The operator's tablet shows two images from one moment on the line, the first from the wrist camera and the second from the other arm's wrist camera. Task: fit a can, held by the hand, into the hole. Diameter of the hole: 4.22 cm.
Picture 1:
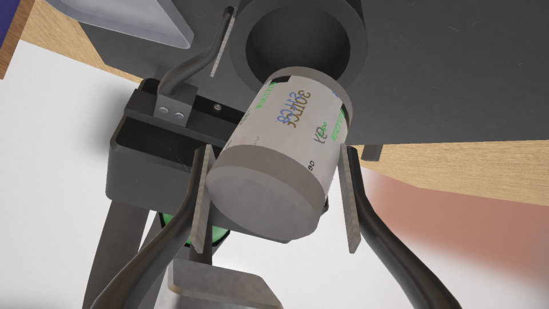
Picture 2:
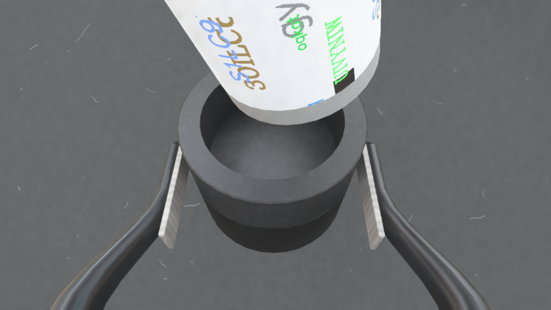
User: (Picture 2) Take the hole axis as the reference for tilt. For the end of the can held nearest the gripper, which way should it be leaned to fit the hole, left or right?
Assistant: right

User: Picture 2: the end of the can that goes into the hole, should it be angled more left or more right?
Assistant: left

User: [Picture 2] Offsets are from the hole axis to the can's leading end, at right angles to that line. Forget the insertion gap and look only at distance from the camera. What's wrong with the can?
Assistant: Too close to the camera.
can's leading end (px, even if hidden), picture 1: [307, 103]
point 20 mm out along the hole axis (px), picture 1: [295, 88]
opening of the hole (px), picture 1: [297, 56]
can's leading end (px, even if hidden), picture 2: [299, 63]
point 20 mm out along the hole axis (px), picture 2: [271, 62]
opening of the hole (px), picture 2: [272, 115]
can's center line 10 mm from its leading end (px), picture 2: [289, 30]
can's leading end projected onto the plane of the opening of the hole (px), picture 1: [307, 67]
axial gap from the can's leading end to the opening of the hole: 21.9 mm
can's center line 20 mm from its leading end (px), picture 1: [289, 141]
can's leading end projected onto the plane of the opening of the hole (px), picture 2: [295, 123]

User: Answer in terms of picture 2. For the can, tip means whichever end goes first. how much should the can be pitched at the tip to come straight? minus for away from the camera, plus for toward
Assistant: +6°

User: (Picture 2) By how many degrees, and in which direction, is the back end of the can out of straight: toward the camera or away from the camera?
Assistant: 6°, toward the camera
